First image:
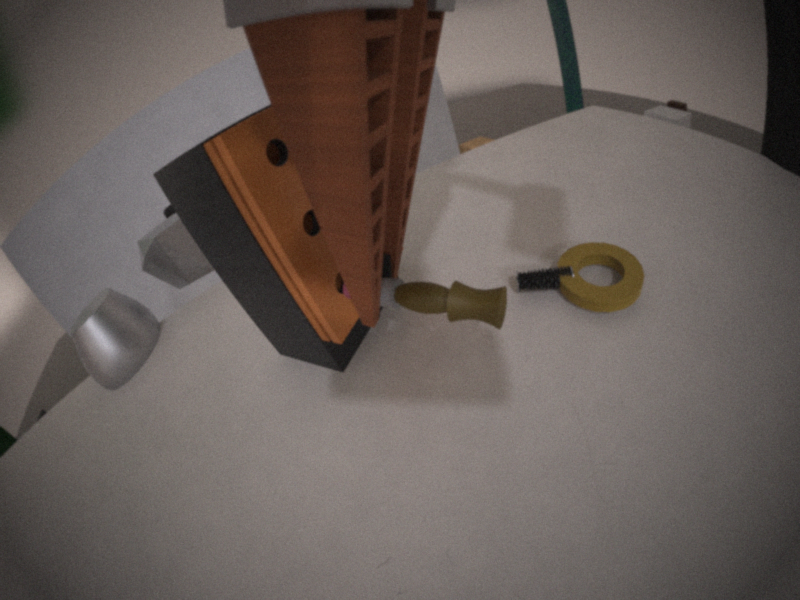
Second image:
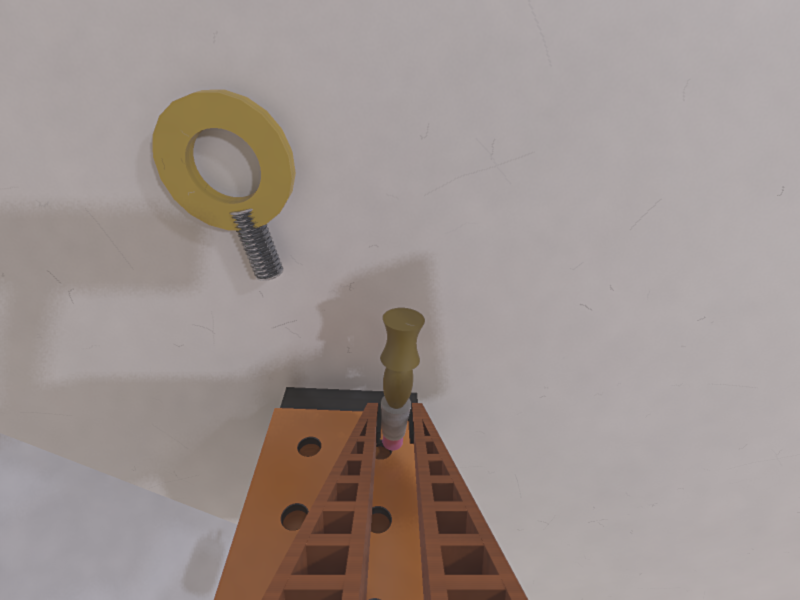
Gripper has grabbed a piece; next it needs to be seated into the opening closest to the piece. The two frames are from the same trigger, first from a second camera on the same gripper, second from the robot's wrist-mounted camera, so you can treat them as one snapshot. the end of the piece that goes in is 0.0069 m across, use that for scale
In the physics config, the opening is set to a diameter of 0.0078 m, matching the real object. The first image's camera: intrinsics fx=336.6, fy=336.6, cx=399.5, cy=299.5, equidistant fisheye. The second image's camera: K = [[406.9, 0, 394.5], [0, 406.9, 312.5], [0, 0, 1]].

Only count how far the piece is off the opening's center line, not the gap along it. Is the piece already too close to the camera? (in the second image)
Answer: Yes
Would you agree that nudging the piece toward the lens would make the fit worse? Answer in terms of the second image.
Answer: Yes
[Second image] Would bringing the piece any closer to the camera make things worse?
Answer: Yes
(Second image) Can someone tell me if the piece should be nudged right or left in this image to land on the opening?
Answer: It should be nudged left.
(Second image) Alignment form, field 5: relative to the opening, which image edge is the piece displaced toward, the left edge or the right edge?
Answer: Right edge
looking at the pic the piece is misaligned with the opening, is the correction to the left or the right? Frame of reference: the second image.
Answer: to the left
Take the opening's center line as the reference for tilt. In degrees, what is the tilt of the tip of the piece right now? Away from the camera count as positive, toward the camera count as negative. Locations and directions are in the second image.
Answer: -3°
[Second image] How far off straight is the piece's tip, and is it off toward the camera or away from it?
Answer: 3°, toward the camera
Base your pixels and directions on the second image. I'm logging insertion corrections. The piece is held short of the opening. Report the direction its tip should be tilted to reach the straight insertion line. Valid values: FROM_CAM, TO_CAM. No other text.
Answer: FROM_CAM
